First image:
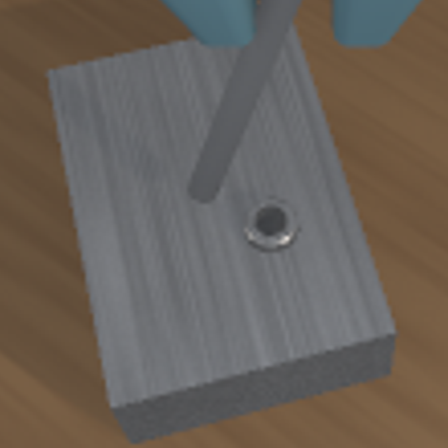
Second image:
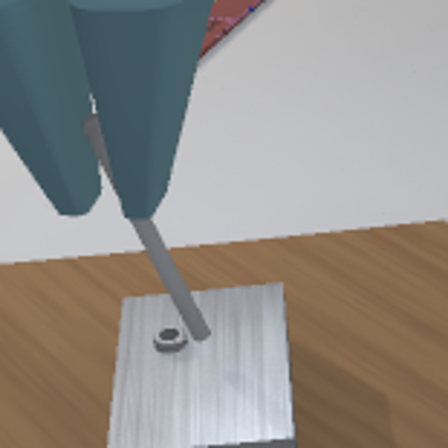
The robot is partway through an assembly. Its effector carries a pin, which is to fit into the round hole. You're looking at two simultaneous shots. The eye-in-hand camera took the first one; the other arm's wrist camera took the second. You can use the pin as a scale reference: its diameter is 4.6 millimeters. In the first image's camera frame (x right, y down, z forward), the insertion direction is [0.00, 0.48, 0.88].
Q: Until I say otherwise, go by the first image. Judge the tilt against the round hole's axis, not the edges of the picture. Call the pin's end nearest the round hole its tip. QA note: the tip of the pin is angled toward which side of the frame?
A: Left

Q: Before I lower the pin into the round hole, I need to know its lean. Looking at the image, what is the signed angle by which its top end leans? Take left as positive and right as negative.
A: -17.1°

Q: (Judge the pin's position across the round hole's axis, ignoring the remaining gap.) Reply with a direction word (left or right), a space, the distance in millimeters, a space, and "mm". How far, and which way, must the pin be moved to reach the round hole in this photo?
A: right 9 mm

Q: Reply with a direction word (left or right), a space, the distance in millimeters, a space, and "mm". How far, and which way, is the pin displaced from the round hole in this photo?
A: left 9 mm

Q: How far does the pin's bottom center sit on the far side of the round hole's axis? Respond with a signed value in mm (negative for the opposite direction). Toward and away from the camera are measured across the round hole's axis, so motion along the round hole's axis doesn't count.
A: 5
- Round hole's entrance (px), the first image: (270, 220)
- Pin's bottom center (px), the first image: (202, 190)
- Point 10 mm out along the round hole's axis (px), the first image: (267, 188)
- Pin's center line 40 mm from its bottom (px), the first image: (268, 28)
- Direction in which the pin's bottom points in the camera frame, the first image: [-0.30, 0.47, 0.83]
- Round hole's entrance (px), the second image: (169, 334)
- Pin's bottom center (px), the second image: (202, 336)
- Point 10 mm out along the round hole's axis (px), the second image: (163, 301)
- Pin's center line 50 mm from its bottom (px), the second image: (112, 164)
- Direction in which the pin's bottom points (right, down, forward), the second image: [0.36, 0.84, 0.39]
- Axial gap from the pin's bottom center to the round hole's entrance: 3 mm
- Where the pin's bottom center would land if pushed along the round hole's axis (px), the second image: (204, 346)
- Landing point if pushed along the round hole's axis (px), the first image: (204, 200)
